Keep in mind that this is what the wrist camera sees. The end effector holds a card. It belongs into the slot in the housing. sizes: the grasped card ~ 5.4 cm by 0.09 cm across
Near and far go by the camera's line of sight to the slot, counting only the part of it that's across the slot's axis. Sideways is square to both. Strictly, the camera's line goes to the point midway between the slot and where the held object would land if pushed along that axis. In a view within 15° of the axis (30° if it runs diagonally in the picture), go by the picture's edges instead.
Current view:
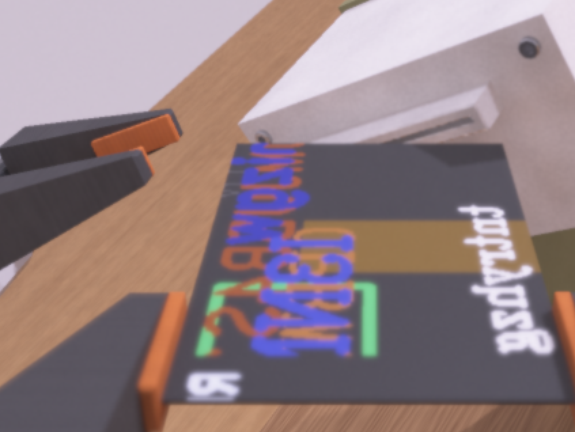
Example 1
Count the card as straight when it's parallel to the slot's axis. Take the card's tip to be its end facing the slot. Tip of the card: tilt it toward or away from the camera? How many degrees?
Toward, 27°
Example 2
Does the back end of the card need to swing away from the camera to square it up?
Yes
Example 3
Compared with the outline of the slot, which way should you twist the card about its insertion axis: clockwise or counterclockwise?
Twist it counterclockwise.
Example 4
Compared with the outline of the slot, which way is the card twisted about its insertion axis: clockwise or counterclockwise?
It's twisted clockwise.
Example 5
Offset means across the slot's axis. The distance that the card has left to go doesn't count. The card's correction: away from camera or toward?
Away from the camera.
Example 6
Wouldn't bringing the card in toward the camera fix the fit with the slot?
No
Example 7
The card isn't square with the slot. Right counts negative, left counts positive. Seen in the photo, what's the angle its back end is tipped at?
-14°
